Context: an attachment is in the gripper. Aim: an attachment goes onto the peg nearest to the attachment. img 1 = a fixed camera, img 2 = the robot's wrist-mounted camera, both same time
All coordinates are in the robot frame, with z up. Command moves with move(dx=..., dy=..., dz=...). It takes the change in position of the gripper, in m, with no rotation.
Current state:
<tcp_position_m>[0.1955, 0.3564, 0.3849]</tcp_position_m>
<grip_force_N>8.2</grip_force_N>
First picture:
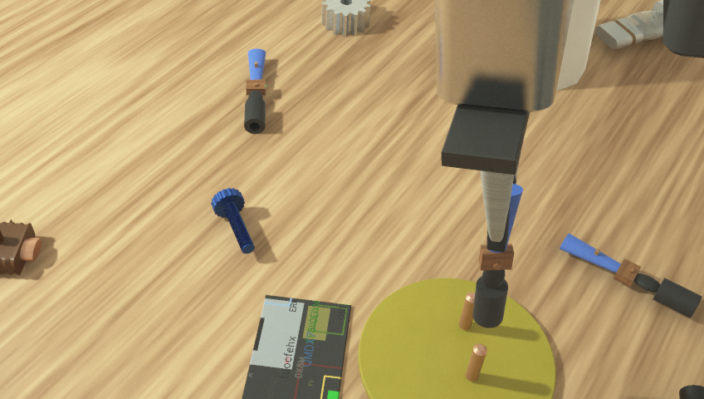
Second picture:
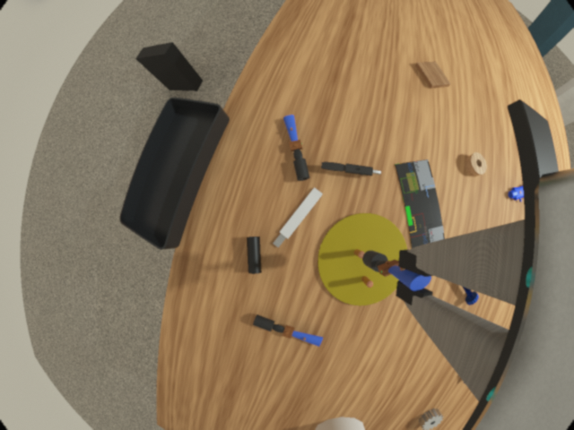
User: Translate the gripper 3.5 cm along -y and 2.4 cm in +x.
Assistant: move(dx=0.0240, dy=-0.0350, dz=0.0000)
